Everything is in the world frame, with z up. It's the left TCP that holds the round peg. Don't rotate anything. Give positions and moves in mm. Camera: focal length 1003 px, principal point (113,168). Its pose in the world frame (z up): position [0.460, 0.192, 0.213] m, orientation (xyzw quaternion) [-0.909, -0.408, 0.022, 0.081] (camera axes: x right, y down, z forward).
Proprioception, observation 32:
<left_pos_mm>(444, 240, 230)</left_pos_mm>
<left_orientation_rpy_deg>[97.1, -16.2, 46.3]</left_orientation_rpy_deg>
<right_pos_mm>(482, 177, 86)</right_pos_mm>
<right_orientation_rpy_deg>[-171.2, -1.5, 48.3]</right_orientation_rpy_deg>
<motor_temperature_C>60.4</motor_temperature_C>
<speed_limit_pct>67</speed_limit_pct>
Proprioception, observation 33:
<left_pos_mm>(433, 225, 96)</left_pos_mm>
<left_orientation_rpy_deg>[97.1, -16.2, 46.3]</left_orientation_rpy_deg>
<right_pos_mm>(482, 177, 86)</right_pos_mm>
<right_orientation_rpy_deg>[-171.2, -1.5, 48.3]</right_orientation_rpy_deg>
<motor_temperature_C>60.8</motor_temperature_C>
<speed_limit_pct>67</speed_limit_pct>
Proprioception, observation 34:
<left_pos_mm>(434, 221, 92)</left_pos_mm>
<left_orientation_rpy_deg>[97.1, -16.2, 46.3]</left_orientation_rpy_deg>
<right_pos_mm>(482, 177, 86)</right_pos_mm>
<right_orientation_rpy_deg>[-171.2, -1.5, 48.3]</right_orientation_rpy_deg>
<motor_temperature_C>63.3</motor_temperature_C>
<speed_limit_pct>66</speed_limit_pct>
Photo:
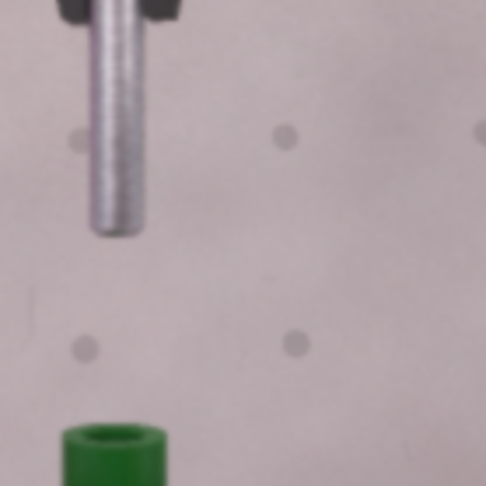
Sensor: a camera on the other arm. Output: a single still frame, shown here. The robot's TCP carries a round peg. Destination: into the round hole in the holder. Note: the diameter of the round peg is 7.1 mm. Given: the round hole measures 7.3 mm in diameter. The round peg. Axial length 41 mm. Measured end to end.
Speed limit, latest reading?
66%

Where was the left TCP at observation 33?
(433, 225, 96)

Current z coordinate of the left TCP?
92 mm
